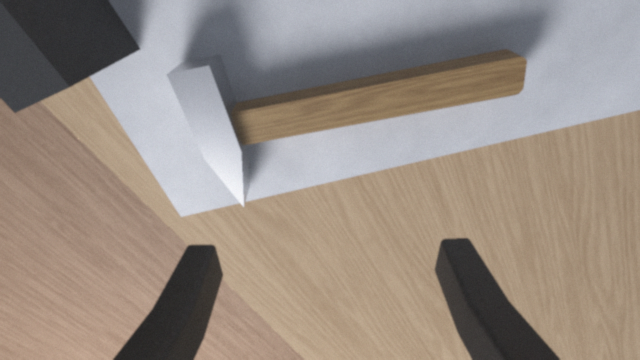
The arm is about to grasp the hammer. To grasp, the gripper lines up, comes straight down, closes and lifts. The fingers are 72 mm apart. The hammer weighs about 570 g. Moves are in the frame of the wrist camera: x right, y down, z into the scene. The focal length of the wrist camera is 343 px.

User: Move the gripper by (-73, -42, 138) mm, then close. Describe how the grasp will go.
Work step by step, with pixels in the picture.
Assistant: Open fingertips: (175, 159) and (273, 157)
Their height above the table: 23 mm
Way in: clear.
The fingers overlap it by 5 mm from their tips.
Width at the pads: 27 mm
Once gripped, the pads press on it about 10° from head-on.
Weight: about 570 g
Center of mass: (234, 121), 26 mm horizontally from the middle of where it's gripped
The pads can hold that.
Answer: It's held firmly, and lifts cleanly.
